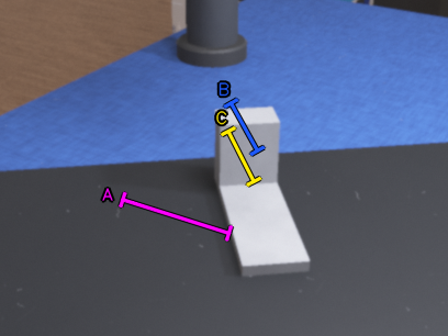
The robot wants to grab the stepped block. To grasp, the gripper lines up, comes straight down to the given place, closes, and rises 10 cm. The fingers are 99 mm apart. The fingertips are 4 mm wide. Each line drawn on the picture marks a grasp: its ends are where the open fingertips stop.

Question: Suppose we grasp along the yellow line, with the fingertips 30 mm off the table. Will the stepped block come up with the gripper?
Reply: Yes.
